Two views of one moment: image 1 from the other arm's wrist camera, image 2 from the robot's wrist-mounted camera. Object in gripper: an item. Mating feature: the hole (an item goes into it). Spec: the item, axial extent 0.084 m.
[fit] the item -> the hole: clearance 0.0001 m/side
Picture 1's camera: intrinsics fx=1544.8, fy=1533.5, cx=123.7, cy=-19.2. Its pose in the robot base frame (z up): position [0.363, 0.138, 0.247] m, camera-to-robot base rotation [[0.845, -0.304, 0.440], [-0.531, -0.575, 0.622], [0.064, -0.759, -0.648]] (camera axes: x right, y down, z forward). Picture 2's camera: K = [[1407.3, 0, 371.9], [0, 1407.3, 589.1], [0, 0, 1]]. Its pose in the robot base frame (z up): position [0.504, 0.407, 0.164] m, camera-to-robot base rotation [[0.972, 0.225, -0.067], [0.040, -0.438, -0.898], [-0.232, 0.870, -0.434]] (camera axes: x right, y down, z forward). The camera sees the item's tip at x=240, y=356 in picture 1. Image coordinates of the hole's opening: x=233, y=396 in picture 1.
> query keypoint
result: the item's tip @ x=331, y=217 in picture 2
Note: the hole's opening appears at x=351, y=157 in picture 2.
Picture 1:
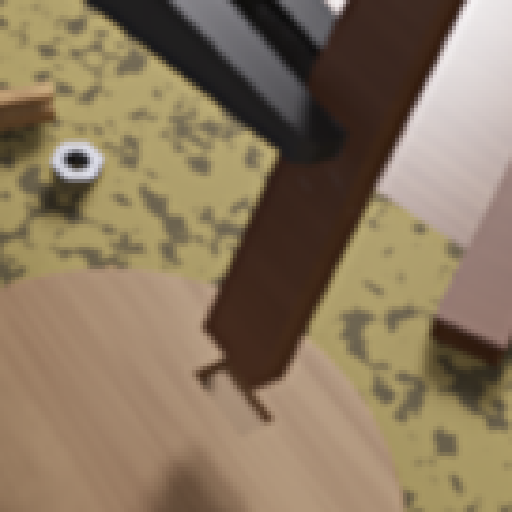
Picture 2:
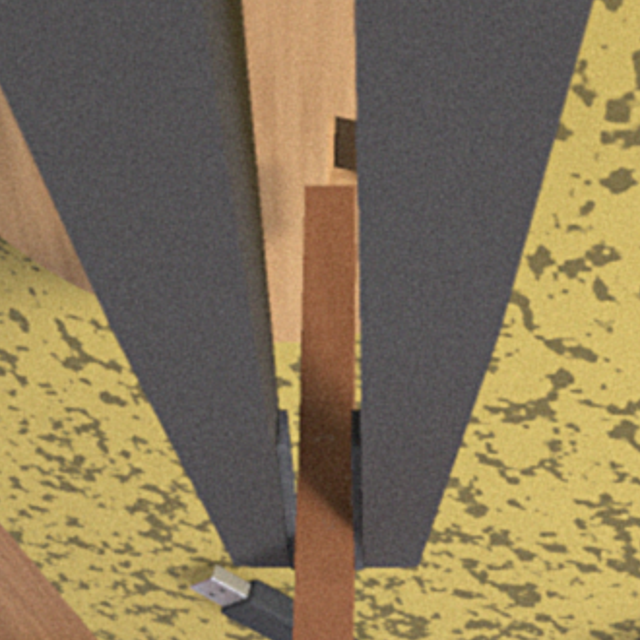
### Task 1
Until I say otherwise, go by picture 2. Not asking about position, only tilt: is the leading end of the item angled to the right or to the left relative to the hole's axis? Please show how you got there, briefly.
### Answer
Leading end at x=331, y=217
50 mm back along its center line: x=326, y=531
If it were straight, that would be at x=234, y=517
The difference has a component of 92.0 px to the right
At about 7.97 px/mm, that's 92.0 / 7.97 = 11.5 mm
Its rear end leans asin(11.5 / 50) = 13° that way, so its leading end points to the left
Answer: Left
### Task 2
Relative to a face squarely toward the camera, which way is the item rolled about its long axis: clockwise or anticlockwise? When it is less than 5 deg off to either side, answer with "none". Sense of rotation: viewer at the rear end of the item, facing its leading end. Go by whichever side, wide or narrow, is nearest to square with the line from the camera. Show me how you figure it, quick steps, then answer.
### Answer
Across its leading end, its midline runs from x=312, y=217 to x=351, y=217
Square to the camera, that would run from x=312, y=216 to x=351, y=217
So it's rolled about 2° anticlockwise
Answer: none
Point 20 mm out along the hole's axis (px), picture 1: x=246, y=325
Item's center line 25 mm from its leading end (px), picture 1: x=289, y=251
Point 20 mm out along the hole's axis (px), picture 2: x=316, y=263
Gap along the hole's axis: 11.5 mm
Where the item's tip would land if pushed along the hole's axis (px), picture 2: x=350, y=157
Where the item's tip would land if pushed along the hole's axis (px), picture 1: x=233, y=396
